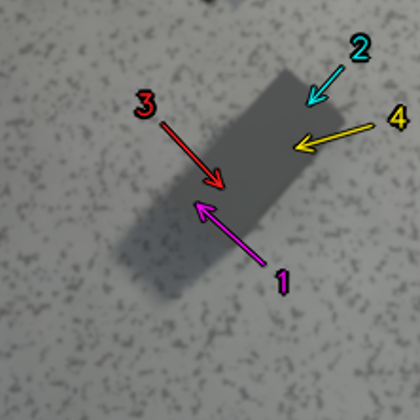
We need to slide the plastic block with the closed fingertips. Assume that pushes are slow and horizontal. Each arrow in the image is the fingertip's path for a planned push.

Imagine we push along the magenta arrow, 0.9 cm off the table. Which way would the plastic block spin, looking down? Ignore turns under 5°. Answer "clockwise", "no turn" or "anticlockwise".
clockwise
